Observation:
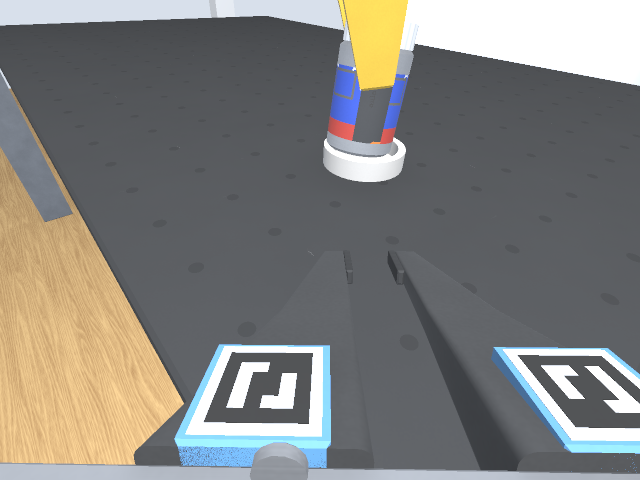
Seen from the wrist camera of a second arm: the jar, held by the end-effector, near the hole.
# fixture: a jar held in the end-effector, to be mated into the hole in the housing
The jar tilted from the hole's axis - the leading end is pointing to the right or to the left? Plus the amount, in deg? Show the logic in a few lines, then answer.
Leading end at x=357, y=147
30 mm back along its center line: x=367, y=98
If it were straight, that would be at x=363, y=99
The difference has a component of 3.8 px to the right
At about 1.68 px/mm, that's 3.8 / 1.68 = 2.3 mm
Its top leans asin(2.3 / 30) = 4° that way, so its leading end points to the left
Answer: 4° left

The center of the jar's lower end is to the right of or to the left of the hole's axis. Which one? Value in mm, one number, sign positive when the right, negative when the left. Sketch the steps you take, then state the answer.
Leading end at x=357, y=147, hole at x=364, y=145
Gap along the axis ≈ 3.8 mm
Pushed straight in, it lands at x=357, y=153
Its miss has a component of 6.5 px to the left
Scale that way ≈ 1.5 px/mm
Offset = 6.5 / 1.5 = 4.3 mm
Answer: -4.3

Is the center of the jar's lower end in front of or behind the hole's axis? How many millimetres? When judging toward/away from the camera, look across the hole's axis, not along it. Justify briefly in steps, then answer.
Leading end at x=357, y=147, hole at x=364, y=145
Gap along the axis ≈ 3.8 mm
Pushed straight in, it lands at x=357, y=153
Its miss has a component of 8.9 px toward the viewer
Scale that way ≈ 0.61 px/mm
Offset = 8.9 / 0.61 = 14.6 mm
Answer: 14.6 mm in front

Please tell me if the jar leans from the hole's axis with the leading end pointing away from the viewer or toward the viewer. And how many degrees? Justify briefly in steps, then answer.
If it were straight, the jar would be seen about 67° from end-on
It's seen about 76° from end-on
Its top leans 76 - 67 = 9° away from the viewer, so its leading end points toward the viewer
Answer: 9° toward
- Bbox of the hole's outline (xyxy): [331, 132, 398, 159]
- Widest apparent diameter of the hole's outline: 67 px
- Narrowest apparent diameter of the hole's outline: 27 px
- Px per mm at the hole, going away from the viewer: 0.6
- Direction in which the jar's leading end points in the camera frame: [-0.13, 0.85, 0.51]
